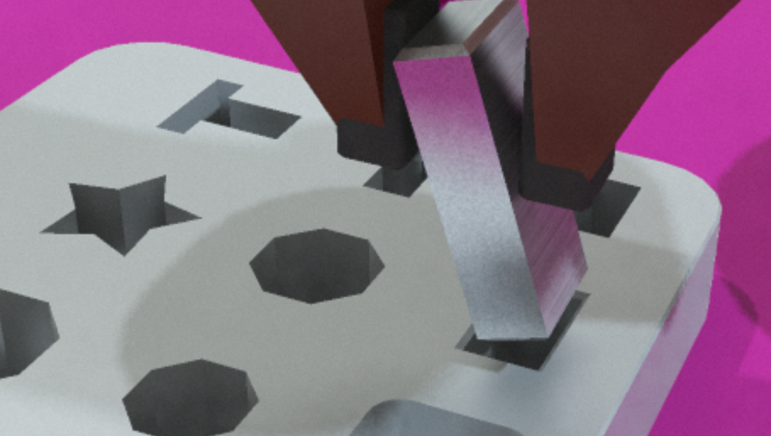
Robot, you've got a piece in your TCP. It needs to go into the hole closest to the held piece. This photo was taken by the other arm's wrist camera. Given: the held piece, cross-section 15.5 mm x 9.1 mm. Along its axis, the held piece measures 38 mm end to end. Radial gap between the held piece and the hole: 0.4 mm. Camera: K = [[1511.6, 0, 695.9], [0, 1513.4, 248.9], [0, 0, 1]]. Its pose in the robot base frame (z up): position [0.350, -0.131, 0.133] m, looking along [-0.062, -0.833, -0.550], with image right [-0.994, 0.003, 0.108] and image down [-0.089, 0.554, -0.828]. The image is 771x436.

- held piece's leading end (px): (536, 309)
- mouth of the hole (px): (524, 320)
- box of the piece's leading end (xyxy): [490, 280, 580, 341]
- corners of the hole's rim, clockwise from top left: (512, 276), (583, 295), (538, 367), (462, 346)
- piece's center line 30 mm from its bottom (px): (473, 86)
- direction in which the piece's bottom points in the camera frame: [0.19, 0.86, 0.48]
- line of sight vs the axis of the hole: 53.3°
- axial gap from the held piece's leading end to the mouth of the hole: 4.5 mm
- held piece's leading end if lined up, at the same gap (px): (526, 291)
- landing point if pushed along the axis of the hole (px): (534, 338)

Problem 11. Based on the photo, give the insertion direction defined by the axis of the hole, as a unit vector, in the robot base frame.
[0.00, 0.00, -1.00]

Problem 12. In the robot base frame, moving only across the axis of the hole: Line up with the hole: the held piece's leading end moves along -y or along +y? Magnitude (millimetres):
-y, 3.7 mm

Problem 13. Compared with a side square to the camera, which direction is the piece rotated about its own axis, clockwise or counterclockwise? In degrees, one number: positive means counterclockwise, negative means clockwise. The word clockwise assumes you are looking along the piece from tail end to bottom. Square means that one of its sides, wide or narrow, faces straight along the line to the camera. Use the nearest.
-27.5

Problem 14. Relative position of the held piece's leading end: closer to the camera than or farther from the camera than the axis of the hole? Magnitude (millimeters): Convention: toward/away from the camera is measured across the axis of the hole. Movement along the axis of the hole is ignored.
closer, 3.8 mm

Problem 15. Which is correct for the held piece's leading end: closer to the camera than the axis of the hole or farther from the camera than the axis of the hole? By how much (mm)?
closer, 3.8 mm

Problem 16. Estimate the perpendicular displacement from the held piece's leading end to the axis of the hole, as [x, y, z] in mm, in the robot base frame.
[1.6, -3.7, 0.0]

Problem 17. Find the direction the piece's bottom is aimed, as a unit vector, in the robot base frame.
[-0.29, 0.08, -0.95]

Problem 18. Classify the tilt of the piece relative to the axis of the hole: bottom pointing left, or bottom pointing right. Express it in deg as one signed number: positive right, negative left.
16.6

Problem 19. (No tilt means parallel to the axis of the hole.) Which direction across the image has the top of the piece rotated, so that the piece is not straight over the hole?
Left

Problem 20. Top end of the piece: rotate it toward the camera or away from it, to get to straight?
Toward

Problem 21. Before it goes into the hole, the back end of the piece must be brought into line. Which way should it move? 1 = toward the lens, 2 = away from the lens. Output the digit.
1
